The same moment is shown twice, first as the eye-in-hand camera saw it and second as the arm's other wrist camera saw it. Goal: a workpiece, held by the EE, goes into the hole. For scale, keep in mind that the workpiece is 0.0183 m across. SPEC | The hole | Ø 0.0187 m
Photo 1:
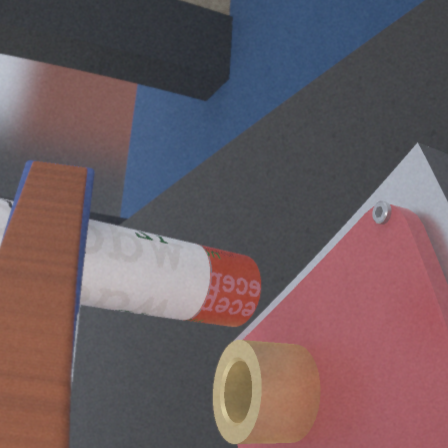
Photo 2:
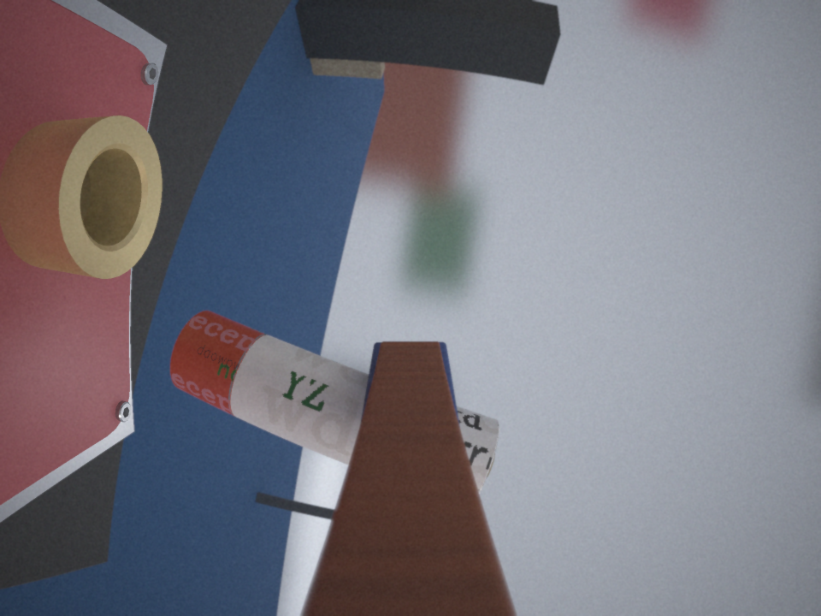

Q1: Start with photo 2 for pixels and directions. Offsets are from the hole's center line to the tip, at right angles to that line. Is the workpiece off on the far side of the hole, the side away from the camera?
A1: Yes
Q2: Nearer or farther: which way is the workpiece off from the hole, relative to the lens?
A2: Farther
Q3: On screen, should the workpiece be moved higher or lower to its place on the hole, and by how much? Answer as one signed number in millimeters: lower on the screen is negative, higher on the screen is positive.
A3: +27.8 mm
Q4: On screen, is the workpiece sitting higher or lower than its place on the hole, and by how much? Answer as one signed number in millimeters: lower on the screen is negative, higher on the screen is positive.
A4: -27.8 mm
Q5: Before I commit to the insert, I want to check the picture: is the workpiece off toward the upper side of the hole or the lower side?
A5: It's off toward the lower side in the picture.
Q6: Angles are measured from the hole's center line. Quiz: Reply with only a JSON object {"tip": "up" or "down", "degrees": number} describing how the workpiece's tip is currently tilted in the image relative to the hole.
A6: {"tip": "up", "degrees": 11}
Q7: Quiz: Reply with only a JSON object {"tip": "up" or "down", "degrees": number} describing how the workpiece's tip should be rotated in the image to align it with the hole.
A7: {"tip": "down", "degrees": 11}
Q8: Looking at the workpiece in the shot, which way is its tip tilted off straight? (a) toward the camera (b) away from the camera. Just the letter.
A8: b
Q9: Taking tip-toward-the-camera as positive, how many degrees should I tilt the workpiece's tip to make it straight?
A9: 3 degrees
